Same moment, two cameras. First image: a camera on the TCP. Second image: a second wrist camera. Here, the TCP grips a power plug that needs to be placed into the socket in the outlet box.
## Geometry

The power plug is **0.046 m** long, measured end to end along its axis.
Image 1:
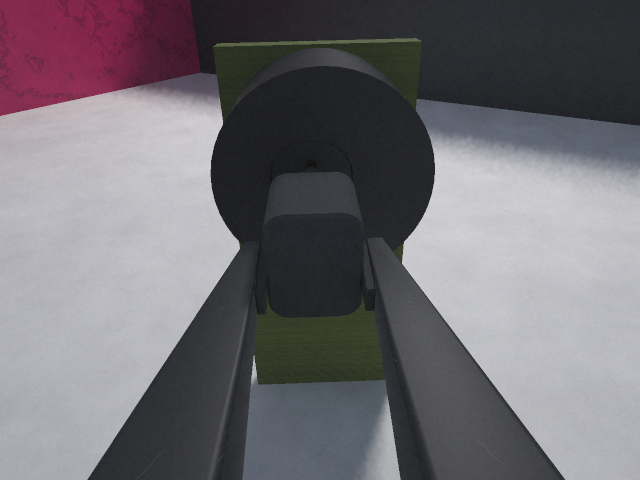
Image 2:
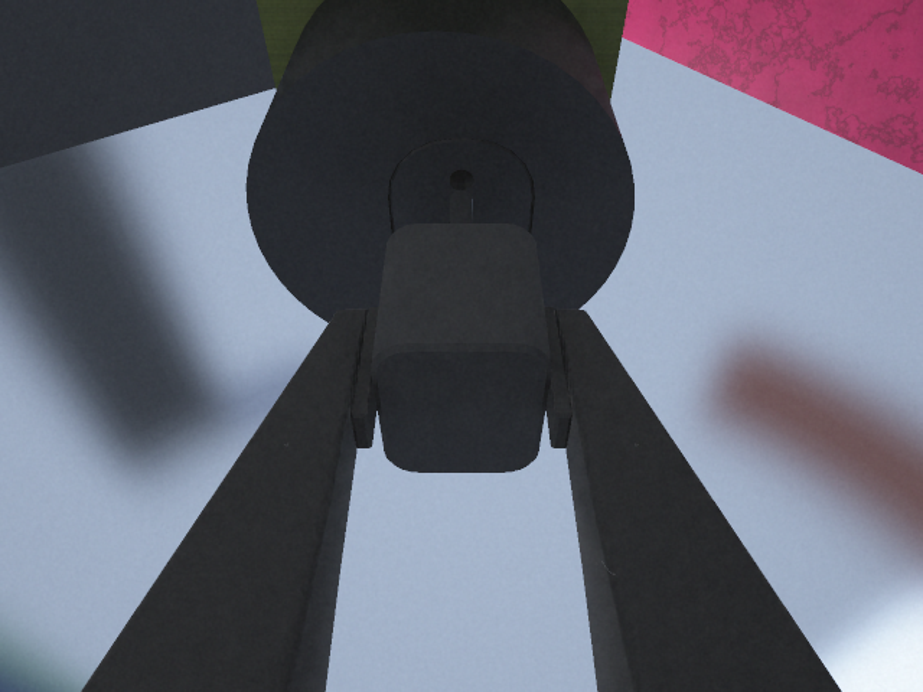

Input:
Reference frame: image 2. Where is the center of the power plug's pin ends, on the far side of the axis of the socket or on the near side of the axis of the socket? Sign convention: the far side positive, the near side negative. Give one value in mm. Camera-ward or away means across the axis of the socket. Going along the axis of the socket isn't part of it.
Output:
0.0
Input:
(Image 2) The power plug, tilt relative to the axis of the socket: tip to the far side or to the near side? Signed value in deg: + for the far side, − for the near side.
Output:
0
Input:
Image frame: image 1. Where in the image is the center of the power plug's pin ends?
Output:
x=312, y=197
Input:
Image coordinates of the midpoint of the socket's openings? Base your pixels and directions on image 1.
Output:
x=311, y=190
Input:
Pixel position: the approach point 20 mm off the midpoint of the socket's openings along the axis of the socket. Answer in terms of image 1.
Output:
x=312, y=215
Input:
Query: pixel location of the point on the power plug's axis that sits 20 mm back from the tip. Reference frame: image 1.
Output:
x=313, y=224
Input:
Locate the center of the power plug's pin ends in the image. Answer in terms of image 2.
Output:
x=461, y=237
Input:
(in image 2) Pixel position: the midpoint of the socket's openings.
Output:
x=461, y=219
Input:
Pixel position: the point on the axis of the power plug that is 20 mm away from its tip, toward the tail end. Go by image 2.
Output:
x=461, y=305
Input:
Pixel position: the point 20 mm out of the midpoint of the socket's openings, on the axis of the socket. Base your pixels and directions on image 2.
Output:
x=461, y=283
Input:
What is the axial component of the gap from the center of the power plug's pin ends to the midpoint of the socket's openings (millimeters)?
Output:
6.0
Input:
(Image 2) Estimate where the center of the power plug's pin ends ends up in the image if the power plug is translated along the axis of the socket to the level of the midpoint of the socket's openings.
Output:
x=461, y=219
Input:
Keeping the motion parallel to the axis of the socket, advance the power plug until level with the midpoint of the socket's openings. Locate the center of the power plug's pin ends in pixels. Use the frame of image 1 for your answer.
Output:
x=311, y=190
